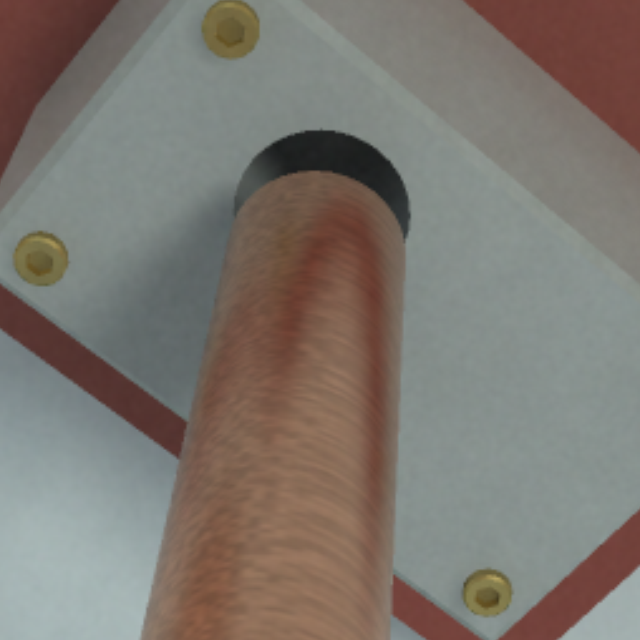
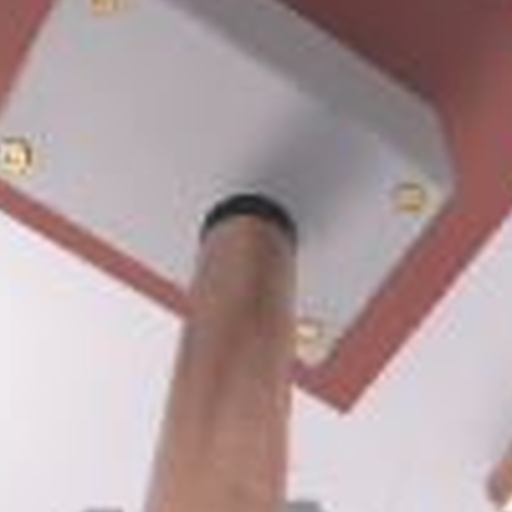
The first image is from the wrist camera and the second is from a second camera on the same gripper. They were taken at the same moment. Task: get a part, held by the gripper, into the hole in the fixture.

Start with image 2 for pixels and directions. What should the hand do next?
It's lined up and straight, so slide it straight in.
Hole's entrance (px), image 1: x=321, y=214
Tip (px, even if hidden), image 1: x=317, y=247
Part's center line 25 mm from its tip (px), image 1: x=301, y=370
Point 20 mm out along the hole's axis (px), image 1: x=309, y=305
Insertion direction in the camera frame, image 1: [0.05, -0.55, 0.84]
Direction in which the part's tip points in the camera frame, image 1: [0.05, -0.55, 0.84]
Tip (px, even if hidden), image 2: x=247, y=258
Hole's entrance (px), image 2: x=249, y=241
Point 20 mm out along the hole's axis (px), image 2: x=242, y=292
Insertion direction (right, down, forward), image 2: [0.05, -0.55, 0.84]
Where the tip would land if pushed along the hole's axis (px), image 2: x=249, y=240
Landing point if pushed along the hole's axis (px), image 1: x=321, y=215
